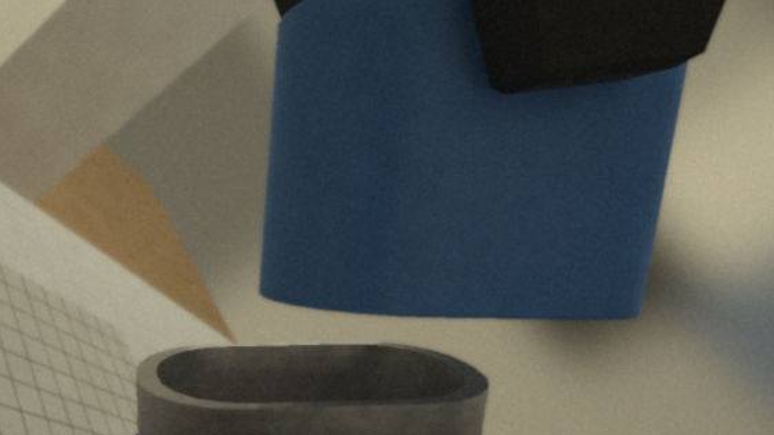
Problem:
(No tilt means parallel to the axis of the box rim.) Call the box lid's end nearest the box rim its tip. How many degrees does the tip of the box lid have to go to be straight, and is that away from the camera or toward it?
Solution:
6.4°, away from the camera
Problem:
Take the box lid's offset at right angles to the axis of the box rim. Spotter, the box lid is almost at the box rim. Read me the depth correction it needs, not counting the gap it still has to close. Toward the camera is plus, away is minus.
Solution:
+8.5 mm
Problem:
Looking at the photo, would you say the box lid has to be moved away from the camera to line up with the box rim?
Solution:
No
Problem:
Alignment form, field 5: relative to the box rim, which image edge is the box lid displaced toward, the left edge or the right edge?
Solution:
Right edge
